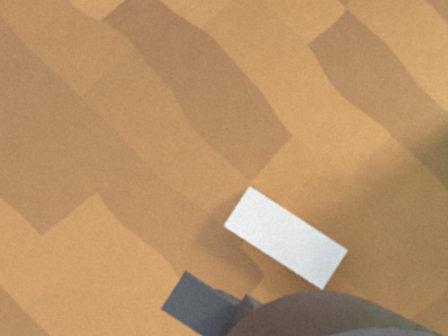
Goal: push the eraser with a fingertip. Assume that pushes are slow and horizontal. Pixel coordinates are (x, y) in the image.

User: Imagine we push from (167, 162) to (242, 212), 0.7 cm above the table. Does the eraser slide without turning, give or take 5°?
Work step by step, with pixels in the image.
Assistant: In the image, it goes mostly right.
The center of mass is at (284, 237).
The push's line passes through the center of mass.
Pushing right, through the center of mass, slides it with almost no turn.
Answer: Yes
